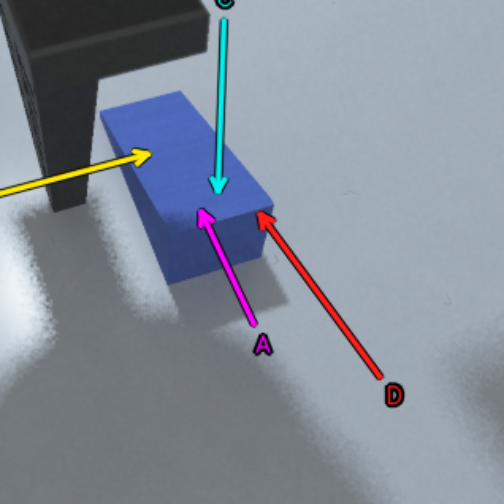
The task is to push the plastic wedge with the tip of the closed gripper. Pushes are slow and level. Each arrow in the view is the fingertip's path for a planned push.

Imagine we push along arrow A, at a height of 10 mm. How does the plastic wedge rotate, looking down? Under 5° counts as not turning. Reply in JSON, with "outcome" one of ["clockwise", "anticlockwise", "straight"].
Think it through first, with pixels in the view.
The push goes from (254, 324) to (201, 211).
In the view, it goes mostly up.
The center of mass is at (185, 185). Projected to the push's height, it's at (185, 178).
The push's line passes through the center of mass.
Pushing up, through the center of mass, slides it with almost no turn.
Answer: {"outcome": "straight"}
